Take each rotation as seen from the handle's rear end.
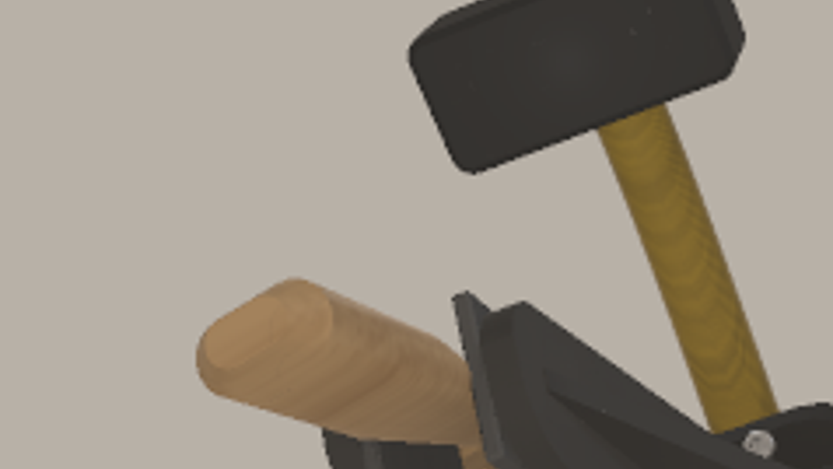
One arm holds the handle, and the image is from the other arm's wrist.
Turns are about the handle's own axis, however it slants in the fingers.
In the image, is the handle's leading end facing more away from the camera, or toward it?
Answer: toward
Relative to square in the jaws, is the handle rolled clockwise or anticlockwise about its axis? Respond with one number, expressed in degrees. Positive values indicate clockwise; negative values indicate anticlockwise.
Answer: 10.7
